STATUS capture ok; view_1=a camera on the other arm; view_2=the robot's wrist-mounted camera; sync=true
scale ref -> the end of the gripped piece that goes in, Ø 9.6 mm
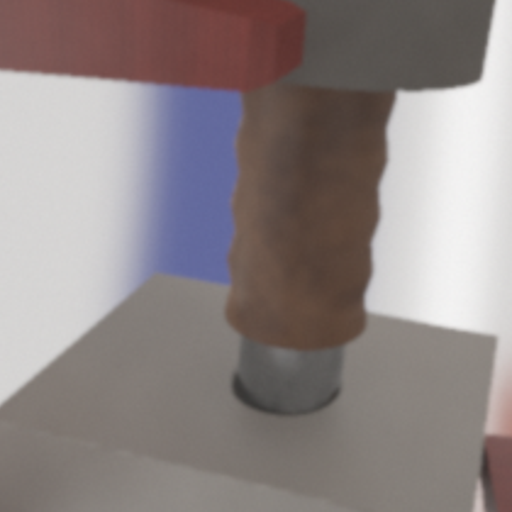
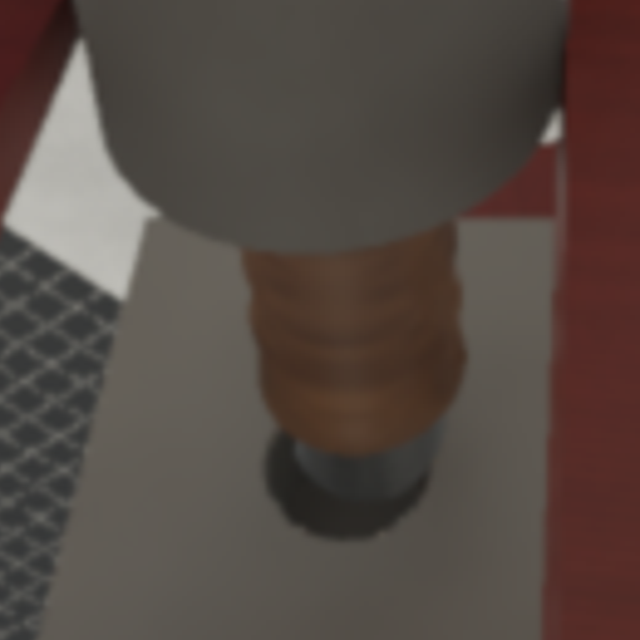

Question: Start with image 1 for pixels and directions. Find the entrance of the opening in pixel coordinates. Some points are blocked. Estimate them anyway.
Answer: (285, 381)

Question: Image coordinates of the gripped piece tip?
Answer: (288, 387)

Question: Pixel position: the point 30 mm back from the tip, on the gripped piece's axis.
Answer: (320, 62)

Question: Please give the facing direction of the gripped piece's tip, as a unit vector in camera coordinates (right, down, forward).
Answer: [-0.11, 0.93, 0.35]

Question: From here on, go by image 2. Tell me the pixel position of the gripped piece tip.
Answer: (371, 444)

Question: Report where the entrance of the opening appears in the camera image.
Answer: (349, 457)

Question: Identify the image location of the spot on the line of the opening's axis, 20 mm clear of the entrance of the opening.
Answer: (328, 233)

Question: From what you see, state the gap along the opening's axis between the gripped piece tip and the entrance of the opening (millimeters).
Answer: 0.3 mm

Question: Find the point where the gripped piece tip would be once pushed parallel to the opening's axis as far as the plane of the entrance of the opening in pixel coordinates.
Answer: (371, 447)

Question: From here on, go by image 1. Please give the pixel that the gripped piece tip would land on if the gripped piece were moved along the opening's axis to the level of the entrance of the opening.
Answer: (288, 390)

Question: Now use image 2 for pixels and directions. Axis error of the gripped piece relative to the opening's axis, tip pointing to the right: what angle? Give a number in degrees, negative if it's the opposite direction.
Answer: 1

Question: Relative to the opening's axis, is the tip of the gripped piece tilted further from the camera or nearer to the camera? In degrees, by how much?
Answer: nearer, 2 degrees

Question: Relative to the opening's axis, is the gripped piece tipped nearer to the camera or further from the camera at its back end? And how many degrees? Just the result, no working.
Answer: further, 2 degrees
